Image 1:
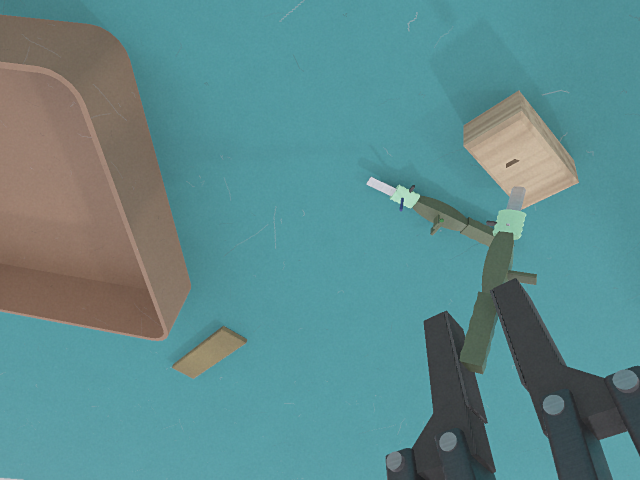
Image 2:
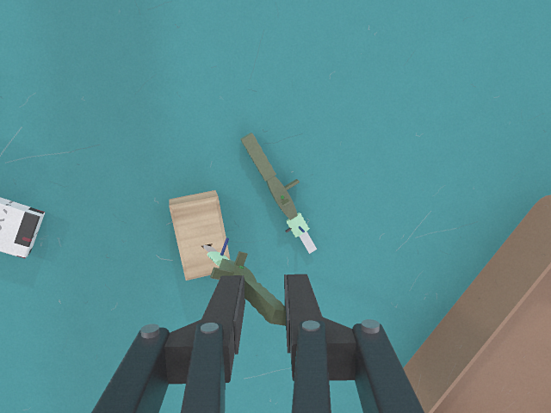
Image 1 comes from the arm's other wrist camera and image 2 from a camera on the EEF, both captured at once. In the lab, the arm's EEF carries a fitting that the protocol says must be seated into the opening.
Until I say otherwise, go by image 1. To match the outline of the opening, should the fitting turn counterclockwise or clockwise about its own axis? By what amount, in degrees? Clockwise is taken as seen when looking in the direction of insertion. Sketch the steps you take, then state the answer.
Across its tip, its midline runs from (512, 187) to (526, 188)
Matched to the opening, that would run from (513, 189) to (525, 185)
So it's rolled about 31° clockwise
Final answer: Counterclockwise, 31°
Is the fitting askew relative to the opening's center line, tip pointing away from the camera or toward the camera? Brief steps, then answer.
If it were straight, the fitting would be seen about 40° from end-on
It's seen about 45° from end-on
Its back end leans 45 - 40 = 5° away from the camera, so its tip points toward the camera
Final answer: Toward
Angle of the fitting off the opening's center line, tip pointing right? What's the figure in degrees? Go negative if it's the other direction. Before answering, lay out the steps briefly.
Tip at (519, 187)
50 mm back along its center line: (487, 306)
If it were straight, that would be at (530, 301)
The difference has a component of 44.2 px left
At about 3.73 px/mm, that's 44.2 / 3.73 = 11.8 mm
Its back end leans asin(11.8 / 50) = 14° that way, so its tip points right
Final answer: +14
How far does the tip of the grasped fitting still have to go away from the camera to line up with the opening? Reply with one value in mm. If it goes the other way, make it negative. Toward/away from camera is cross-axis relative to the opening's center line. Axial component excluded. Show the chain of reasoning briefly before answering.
Image 1: tip at (519, 187), opening at (511, 162)
Image 2: tip at (207, 246), opening at (207, 246)
Let g be the gap along the axis, d the offset away from image 1's camera, and s the offset to the right in image 1
s ≈ 1.6 mm
In image 1 it looks 8.8 mm out along the axis: 0.6 g + 0.8 d - 0.01 s = 8.8
In image 2 it looks 0.3 mm out along the axis: 0.33 g - 0.83 d - 0.45 s = 0.3
Solving: g = 10.7 mm, d = 3.0 mm
Final answer: -3.0
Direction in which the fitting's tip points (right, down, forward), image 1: [0.39, -0.75, 0.53]
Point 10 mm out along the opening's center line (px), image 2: (208, 253)
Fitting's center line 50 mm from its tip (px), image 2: (253, 291)
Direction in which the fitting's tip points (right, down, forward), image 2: [-0.46, -0.23, 0.86]
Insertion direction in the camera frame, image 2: [-0.22, -0.24, 0.94]
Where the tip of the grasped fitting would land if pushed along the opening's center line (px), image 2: (205, 239)
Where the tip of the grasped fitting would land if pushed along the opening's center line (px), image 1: (517, 169)
